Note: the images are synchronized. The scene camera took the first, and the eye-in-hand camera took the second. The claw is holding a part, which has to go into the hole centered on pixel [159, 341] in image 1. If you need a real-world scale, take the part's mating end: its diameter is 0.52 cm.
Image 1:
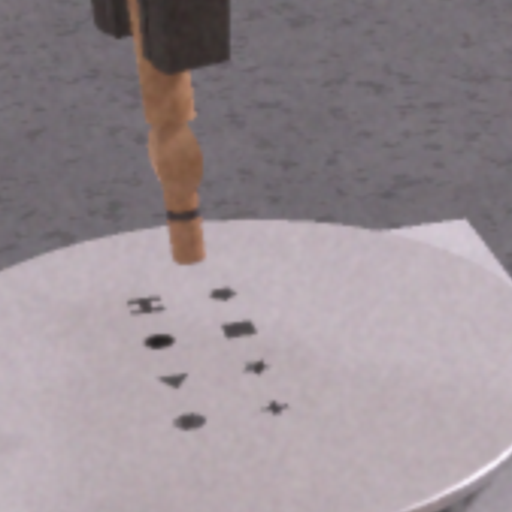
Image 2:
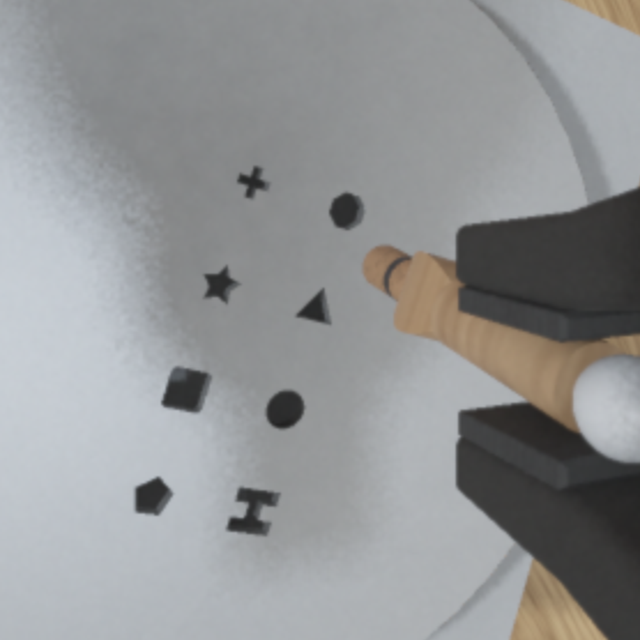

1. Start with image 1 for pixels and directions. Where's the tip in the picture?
(189, 259)
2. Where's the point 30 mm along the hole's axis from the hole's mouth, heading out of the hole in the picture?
(139, 179)
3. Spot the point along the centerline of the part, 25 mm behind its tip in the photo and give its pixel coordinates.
(167, 99)
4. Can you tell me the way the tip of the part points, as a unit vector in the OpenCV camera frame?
[0.07, 0.82, 0.57]
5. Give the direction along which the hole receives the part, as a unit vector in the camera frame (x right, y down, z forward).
[0.03, 0.78, 0.63]
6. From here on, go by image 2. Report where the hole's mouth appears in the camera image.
(285, 409)
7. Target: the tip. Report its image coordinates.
(382, 265)
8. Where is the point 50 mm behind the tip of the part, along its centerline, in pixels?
(626, 406)
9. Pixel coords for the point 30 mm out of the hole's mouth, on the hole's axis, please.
(360, 478)
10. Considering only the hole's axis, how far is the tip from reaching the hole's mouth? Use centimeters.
2.6 cm
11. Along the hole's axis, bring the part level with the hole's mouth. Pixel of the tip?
(313, 240)
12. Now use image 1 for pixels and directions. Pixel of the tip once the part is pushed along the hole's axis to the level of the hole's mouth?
(204, 402)
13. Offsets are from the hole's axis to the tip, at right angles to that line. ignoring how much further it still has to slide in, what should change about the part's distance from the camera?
make it farther
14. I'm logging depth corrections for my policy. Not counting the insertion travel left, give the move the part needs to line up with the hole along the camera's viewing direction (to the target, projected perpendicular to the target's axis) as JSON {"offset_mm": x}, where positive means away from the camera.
{"offset_mm": 23}
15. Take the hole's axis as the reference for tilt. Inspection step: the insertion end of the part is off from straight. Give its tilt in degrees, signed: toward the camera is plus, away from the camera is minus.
4°
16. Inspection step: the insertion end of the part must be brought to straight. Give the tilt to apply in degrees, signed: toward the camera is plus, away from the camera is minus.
-4°
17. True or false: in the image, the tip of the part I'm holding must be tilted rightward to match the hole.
False
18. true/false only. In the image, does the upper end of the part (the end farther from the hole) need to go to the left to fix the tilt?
false
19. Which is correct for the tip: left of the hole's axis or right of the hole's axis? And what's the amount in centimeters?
right, 0.7 cm
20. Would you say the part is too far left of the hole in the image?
No
